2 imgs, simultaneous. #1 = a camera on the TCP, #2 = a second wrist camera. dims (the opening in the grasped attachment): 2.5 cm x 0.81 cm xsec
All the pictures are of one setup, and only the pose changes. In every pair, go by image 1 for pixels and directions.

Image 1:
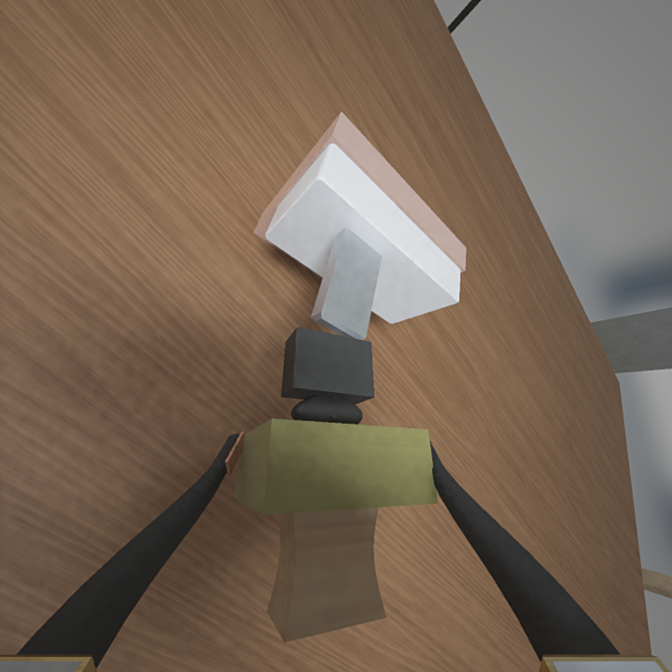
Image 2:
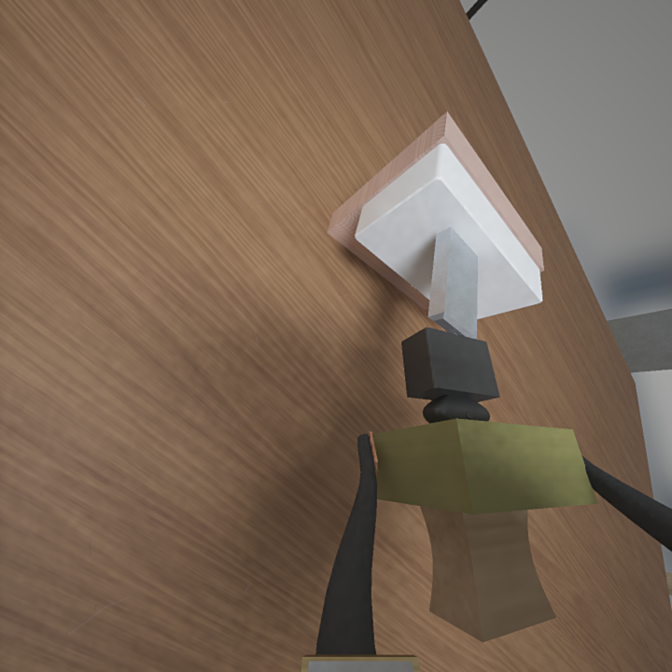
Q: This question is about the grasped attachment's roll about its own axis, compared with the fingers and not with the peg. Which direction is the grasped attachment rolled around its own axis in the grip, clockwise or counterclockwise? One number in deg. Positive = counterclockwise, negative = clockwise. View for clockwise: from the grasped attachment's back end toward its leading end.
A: -25
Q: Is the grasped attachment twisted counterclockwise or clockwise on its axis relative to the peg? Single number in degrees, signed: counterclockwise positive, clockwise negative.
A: 13
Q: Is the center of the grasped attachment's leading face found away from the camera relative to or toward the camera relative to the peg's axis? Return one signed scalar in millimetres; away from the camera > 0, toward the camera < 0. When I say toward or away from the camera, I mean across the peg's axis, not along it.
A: 1.6
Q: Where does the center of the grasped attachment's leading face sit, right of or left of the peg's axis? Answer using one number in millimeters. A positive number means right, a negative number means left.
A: -2.8
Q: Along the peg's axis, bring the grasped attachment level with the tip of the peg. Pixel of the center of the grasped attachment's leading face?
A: [331, 331]

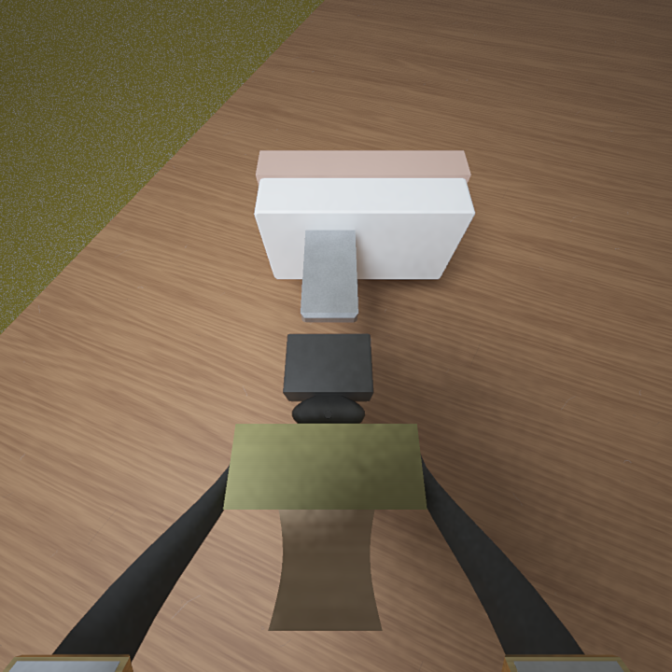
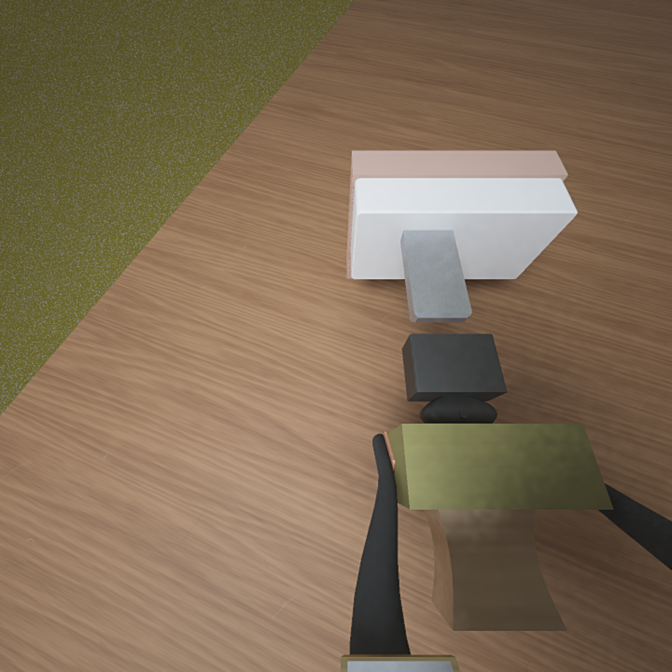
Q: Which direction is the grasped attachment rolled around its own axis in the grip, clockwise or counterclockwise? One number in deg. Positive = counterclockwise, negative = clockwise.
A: 0
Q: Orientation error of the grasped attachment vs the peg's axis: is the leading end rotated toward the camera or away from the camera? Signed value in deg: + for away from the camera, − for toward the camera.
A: 0
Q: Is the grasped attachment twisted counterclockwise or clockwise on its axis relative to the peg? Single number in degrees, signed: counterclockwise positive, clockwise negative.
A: 0
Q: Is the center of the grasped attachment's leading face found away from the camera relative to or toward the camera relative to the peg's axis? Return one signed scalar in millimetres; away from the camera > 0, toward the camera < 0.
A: 0.0
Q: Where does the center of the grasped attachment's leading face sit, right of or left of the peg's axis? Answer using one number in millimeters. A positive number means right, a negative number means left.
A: 0.0
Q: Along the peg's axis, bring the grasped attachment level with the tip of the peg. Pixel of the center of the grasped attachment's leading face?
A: [329, 320]

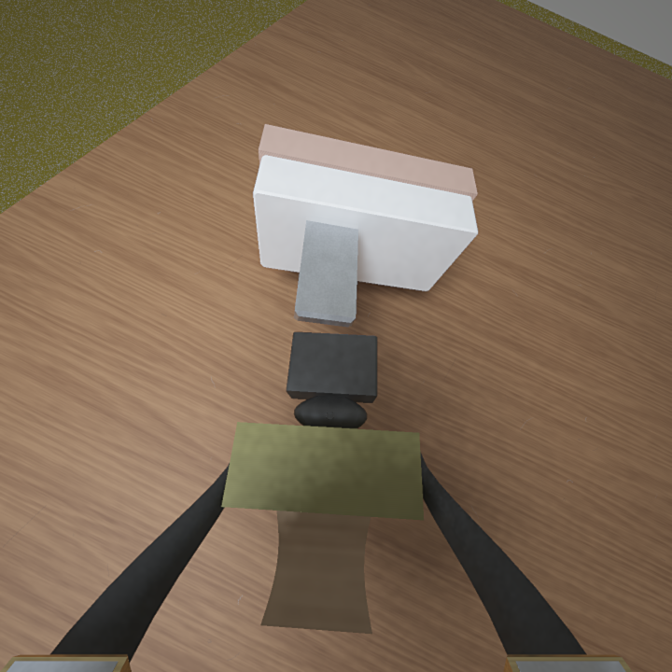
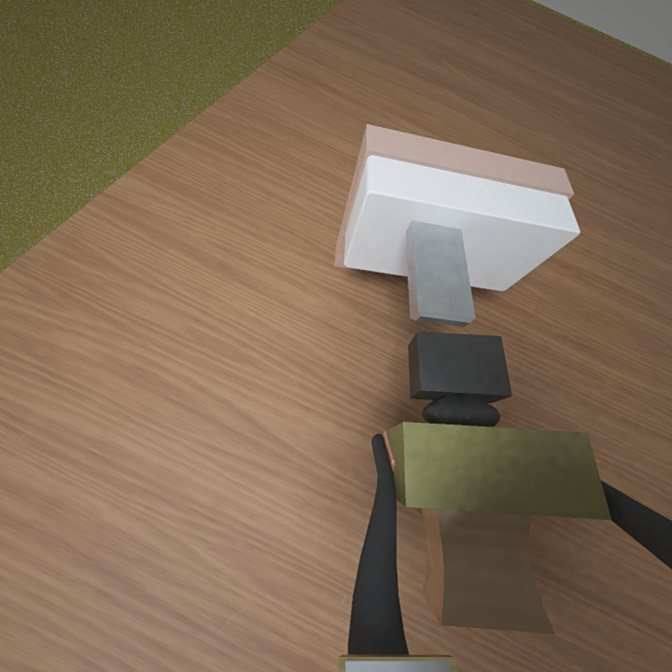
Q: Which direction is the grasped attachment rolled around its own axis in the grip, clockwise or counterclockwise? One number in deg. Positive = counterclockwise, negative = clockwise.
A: 0
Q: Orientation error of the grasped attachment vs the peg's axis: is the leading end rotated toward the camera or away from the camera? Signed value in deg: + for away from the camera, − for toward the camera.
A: -1
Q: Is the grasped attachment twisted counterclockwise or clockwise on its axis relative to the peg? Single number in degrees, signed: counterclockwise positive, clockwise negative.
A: 10
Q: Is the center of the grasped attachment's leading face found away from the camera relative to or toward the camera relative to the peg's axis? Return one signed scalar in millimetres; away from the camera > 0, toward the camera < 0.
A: 4.8
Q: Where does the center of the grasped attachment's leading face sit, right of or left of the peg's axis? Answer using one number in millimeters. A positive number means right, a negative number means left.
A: 5.1
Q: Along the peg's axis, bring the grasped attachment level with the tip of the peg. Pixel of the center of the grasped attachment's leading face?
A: [336, 327]

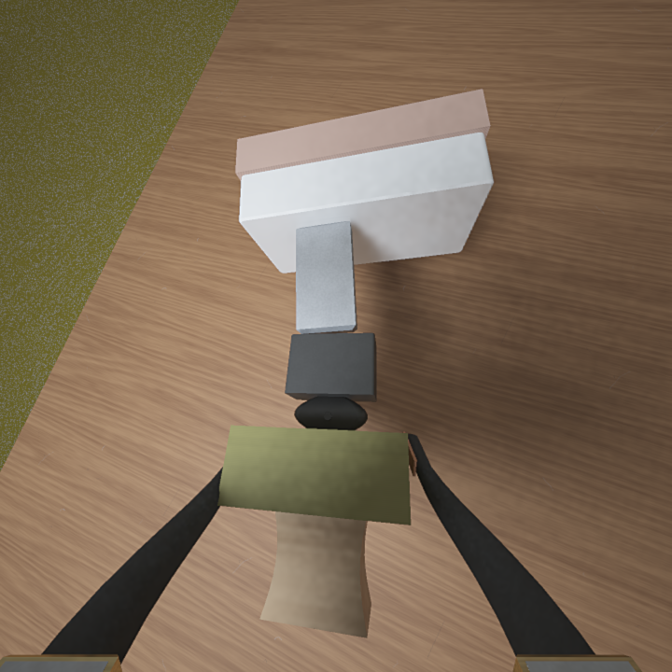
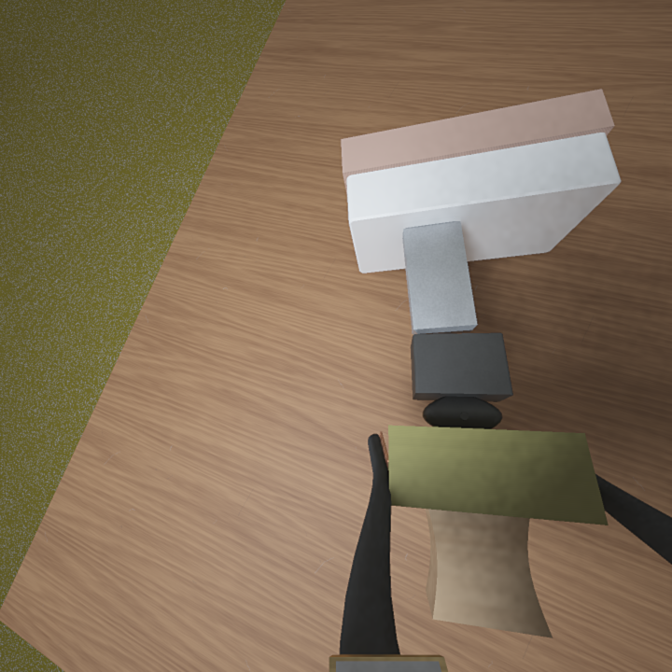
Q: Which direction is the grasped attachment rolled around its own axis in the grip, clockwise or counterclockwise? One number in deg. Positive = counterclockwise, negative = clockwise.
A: 10
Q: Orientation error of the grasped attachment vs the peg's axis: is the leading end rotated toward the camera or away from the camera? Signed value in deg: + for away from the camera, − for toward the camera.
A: 8
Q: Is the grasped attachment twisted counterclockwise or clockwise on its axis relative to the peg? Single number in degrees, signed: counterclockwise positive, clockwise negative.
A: 0
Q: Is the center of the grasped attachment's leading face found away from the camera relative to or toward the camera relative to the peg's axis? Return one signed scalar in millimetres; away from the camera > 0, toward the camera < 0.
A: -0.4
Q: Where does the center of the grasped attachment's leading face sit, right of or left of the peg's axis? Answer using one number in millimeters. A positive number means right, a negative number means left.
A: 3.2
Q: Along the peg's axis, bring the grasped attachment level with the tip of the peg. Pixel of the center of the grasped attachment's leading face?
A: [335, 332]

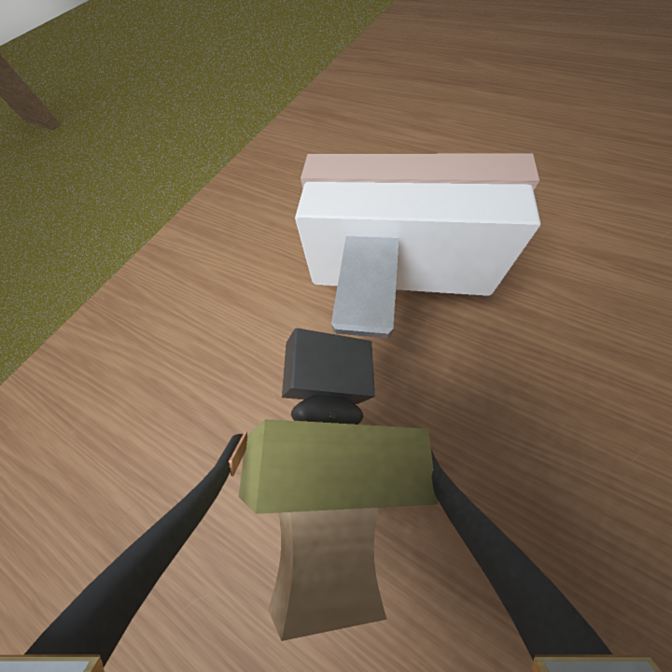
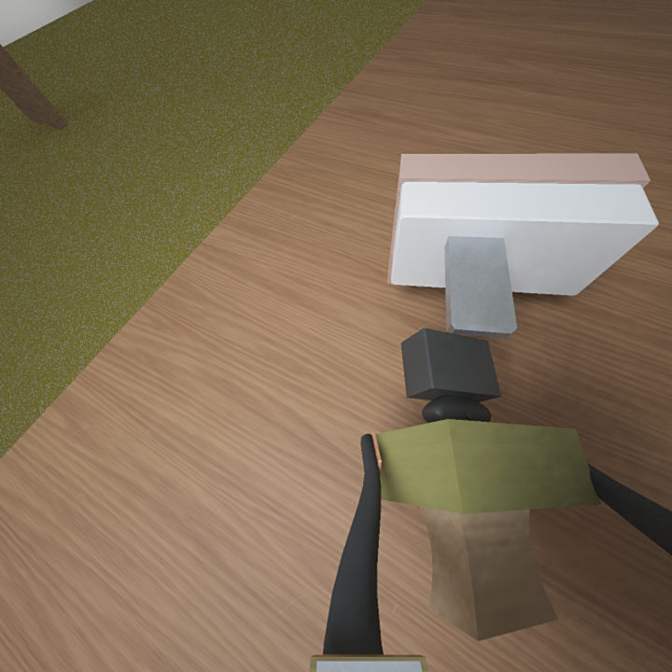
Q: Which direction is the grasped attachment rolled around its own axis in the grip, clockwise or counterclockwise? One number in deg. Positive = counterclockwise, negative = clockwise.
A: -22
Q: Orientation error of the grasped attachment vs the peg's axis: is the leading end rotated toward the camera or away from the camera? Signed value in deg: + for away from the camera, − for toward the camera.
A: 0
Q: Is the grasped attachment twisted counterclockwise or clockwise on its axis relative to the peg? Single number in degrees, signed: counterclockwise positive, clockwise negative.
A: -27
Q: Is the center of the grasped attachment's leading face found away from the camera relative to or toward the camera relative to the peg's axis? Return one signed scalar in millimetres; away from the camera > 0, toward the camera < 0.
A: 5.4
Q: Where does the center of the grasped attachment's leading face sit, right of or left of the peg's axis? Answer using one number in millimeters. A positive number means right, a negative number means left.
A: -12.8
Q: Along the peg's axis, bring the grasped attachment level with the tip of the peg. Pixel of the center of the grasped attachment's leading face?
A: [329, 334]

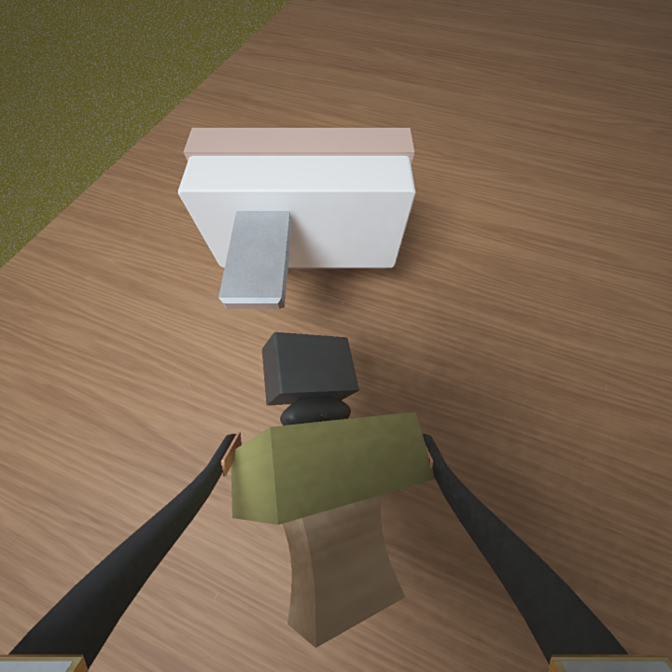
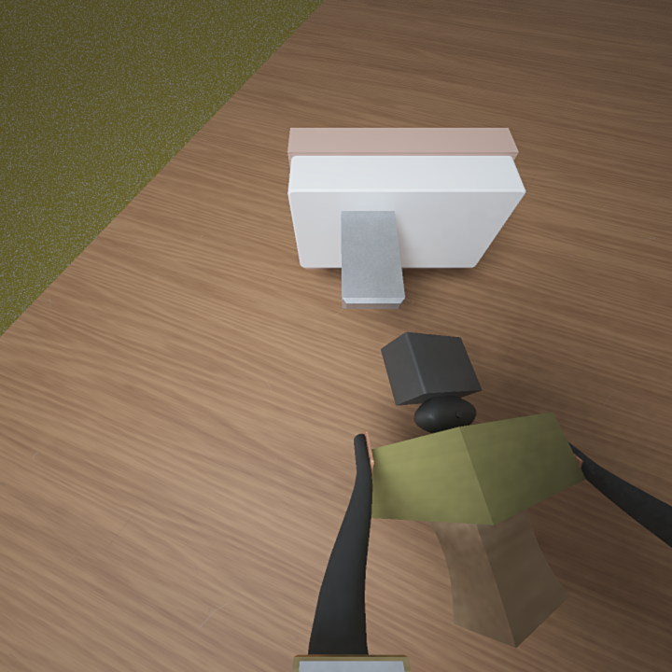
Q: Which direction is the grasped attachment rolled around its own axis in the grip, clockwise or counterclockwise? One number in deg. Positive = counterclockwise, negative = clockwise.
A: -30
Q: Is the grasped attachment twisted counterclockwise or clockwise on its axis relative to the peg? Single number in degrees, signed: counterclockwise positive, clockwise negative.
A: -30
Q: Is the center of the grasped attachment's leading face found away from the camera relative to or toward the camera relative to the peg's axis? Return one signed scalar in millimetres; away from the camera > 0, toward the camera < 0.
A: 5.9
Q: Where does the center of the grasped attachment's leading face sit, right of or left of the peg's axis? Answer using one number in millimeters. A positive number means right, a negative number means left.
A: 22.7
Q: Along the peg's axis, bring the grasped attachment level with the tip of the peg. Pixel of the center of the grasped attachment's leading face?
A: [306, 318]
